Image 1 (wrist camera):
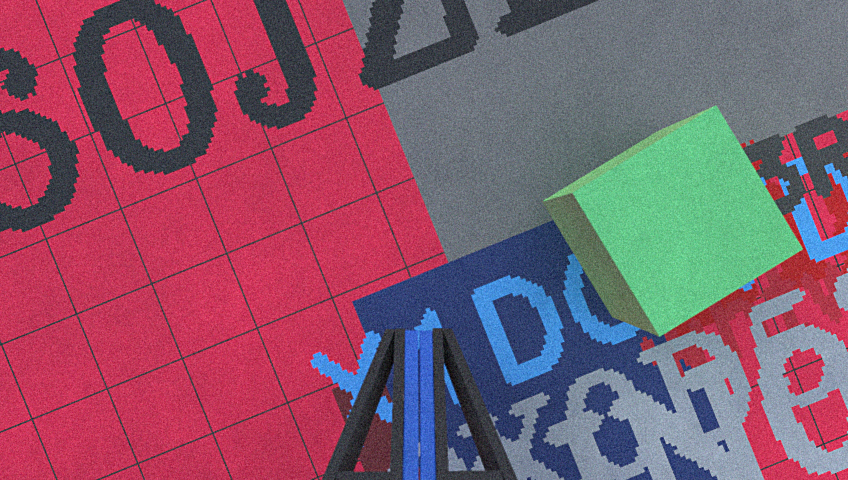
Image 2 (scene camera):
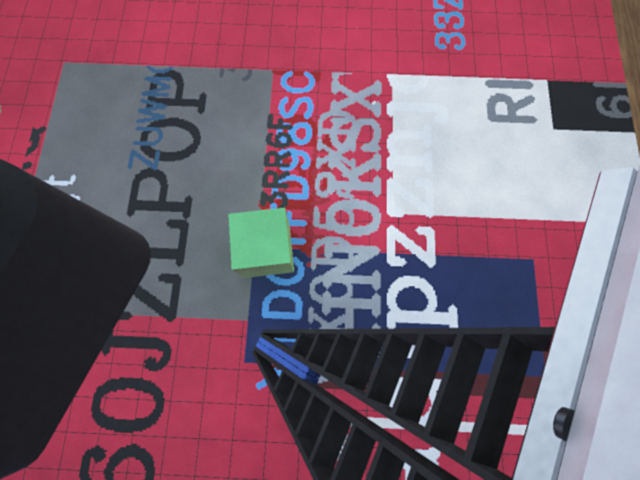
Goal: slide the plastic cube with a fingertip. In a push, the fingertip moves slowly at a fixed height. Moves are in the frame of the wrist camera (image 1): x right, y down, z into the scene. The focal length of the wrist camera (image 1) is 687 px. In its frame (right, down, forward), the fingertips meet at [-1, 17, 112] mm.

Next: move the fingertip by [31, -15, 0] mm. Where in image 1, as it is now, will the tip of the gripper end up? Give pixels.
[606, 247]

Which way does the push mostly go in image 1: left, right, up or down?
right

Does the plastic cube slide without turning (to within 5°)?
Yes
